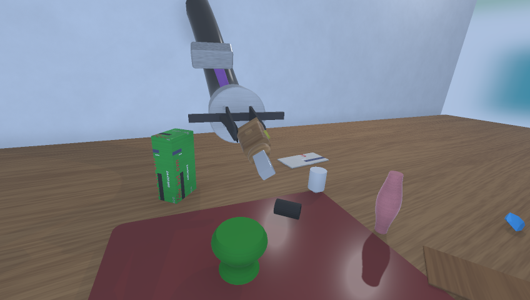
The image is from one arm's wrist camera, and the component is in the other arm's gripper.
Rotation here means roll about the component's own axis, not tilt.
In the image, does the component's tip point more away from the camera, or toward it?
toward
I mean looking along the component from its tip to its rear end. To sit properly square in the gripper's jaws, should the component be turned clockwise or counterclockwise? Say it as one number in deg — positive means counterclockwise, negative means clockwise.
-32
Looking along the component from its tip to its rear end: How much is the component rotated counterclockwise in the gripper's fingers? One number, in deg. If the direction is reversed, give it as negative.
+32
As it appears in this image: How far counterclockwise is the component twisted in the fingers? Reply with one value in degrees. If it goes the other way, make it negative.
+32
